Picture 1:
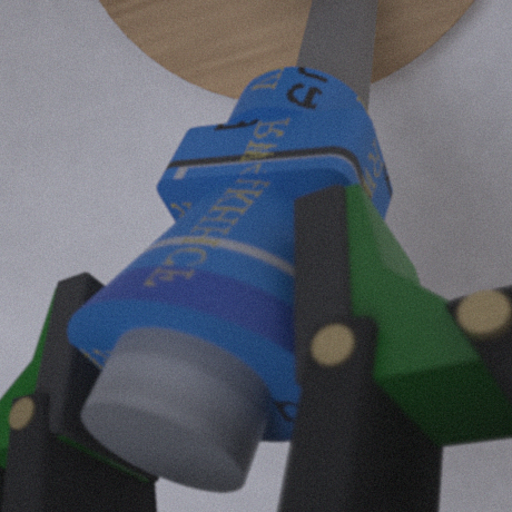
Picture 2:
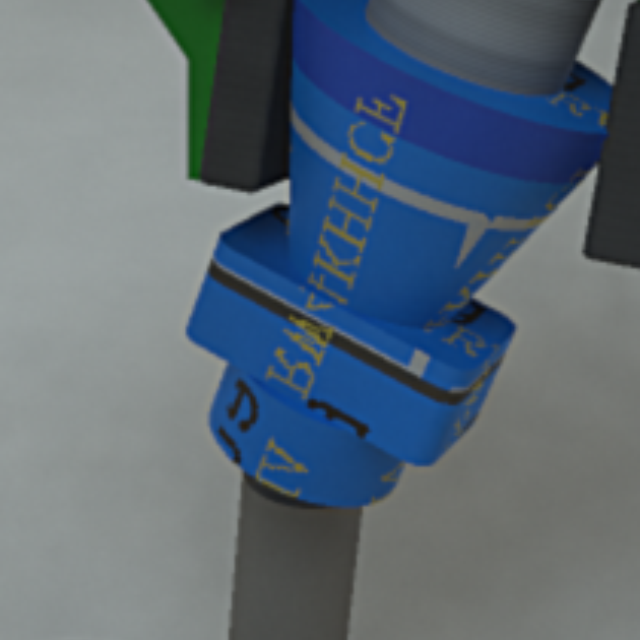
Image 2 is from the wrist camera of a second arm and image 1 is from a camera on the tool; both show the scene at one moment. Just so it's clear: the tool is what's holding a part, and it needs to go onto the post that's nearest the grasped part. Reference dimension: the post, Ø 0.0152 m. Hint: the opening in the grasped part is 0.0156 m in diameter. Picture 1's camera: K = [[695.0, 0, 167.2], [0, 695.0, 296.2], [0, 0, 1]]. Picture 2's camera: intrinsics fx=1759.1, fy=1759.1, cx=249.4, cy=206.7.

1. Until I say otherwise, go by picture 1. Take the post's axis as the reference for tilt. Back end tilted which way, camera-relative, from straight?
Away from the camera.
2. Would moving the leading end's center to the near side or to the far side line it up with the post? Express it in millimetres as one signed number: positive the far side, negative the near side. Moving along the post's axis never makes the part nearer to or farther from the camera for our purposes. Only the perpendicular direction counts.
3.9
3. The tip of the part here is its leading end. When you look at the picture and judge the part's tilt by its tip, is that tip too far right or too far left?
The tip is too far right.
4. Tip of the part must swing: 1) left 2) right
1
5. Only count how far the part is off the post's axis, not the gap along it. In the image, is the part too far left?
Yes
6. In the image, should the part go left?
No
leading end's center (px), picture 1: (303, 123)
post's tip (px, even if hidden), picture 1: (323, 125)
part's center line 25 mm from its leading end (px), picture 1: (256, 229)
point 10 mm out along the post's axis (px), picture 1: (318, 155)
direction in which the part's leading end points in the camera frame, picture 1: [0.38, -0.78, 0.49]
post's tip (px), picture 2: (304, 473)
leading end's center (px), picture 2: (302, 446)
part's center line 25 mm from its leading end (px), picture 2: (376, 266)
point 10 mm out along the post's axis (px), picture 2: (311, 403)
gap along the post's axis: 7.1 mm
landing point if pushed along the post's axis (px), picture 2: (297, 497)
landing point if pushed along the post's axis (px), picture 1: (307, 103)
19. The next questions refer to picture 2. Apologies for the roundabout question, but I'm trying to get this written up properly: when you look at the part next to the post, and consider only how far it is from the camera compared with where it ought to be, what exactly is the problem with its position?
It's too close to the camera
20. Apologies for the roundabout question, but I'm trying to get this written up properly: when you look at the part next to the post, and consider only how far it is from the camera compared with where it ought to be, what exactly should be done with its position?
Move it farther from the camera
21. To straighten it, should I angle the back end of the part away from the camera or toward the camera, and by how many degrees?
Toward the camera, 2 degrees
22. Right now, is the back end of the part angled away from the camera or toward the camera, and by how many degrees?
Away from the camera, 2 degrees
